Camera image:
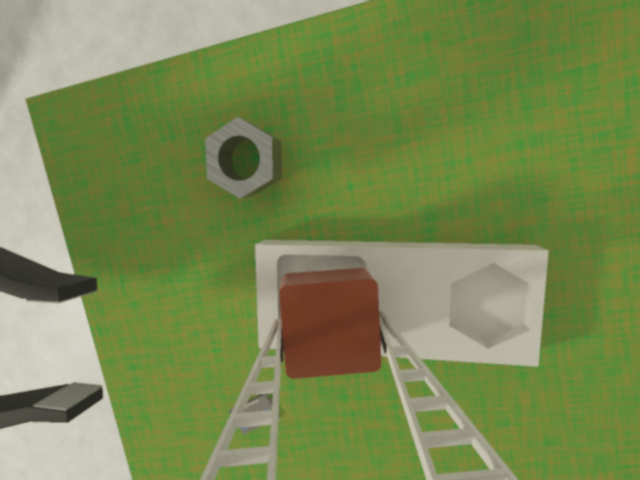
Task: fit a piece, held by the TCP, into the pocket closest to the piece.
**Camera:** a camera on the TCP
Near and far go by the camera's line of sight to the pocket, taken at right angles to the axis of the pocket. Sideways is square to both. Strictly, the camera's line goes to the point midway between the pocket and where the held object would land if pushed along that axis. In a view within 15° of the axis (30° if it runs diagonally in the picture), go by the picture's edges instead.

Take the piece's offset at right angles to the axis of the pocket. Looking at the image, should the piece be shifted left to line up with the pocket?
Yes
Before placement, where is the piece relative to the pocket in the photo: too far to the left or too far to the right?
It's too far to the right.
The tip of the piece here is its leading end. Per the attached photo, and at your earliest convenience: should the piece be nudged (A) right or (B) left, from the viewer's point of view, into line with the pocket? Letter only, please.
B
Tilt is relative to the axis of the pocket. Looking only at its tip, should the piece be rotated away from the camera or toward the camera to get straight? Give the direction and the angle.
Toward the camera, 6°
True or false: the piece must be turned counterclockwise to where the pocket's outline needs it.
False
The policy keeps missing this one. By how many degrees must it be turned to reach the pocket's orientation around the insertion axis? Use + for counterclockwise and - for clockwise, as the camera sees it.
-3°
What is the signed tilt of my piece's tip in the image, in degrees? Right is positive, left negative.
-10°
